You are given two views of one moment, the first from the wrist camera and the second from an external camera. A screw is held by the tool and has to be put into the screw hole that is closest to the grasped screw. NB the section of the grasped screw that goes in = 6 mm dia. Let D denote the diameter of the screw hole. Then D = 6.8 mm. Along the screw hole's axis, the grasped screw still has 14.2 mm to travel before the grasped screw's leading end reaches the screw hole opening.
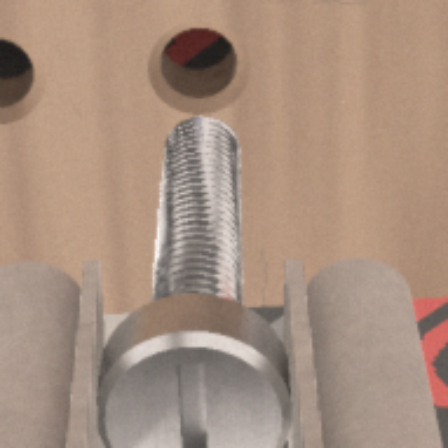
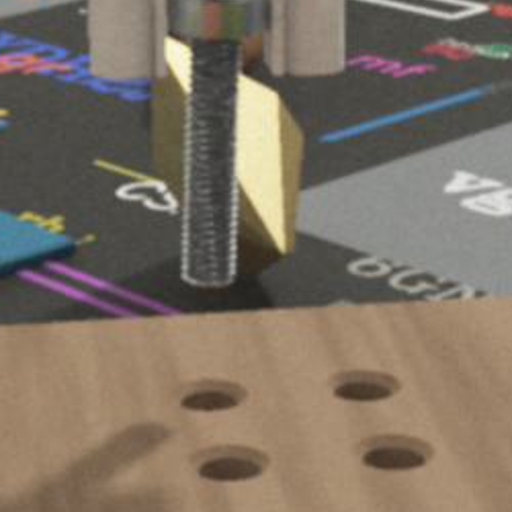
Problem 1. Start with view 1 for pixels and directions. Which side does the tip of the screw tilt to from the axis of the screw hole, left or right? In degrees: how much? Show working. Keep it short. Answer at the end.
Tip at (202, 147)
30 mm back along its center line: (194, 385)
If it were straight, that would be at (216, 383)
The difference has a component of 21.8 px left
At about 16.83 px/mm, that's 21.8 / 16.83 = 1.3 mm
Its back end leans asin(1.3 / 30) = 2° that way, so its tip points right
Answer: 2° right
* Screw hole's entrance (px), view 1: (199, 68)
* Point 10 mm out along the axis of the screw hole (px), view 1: (202, 120)
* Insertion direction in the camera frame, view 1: [-0.03, -0.38, 0.93]
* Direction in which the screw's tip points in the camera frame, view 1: [0.02, -0.38, 0.92]
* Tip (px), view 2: (208, 278)
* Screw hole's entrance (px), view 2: (209, 394)
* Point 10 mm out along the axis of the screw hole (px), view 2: (207, 313)
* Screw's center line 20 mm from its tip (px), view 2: (213, 105)
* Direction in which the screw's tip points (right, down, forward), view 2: [-0.02, 0.94, 0.35]
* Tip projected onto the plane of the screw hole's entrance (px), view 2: (210, 393)
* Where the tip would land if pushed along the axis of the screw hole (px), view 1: (197, 71)
